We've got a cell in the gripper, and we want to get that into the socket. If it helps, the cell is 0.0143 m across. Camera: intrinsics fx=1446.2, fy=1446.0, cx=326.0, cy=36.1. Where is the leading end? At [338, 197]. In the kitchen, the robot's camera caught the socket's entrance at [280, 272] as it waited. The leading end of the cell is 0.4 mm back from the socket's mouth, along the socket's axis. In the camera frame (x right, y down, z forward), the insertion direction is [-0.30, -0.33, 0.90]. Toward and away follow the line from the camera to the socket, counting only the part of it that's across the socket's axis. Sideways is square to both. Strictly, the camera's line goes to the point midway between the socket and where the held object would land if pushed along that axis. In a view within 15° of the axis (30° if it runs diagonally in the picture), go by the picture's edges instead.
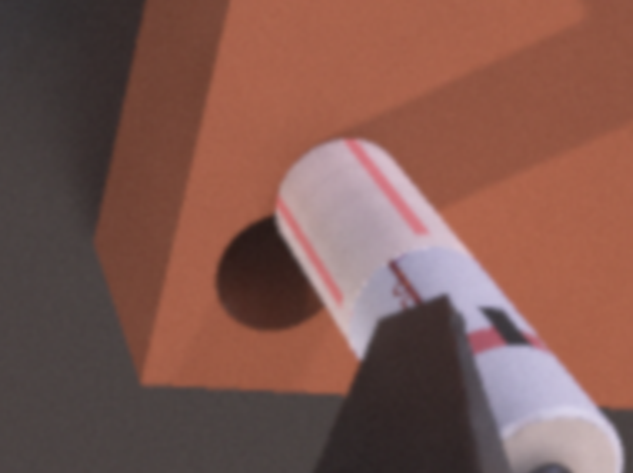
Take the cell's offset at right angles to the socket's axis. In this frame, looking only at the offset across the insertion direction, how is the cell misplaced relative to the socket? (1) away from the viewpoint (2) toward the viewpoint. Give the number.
2
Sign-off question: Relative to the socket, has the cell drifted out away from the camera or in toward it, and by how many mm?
In toward the camera, 4.3 mm
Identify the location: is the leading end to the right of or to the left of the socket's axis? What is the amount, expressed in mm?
right, 9.7 mm
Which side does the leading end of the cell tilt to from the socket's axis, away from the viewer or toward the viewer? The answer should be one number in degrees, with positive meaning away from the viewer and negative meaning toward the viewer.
-2
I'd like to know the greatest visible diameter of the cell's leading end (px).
131 px
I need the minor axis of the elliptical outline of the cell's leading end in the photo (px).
109 px
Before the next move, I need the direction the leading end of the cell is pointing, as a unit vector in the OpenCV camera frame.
[-0.32, -0.36, 0.88]
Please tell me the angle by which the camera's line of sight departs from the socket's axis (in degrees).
33 degrees
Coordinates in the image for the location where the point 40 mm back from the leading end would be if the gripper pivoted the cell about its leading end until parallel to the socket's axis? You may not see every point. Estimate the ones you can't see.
[482, 402]
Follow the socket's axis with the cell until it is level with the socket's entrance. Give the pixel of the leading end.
[337, 196]
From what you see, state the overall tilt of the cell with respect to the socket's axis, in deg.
2 degrees
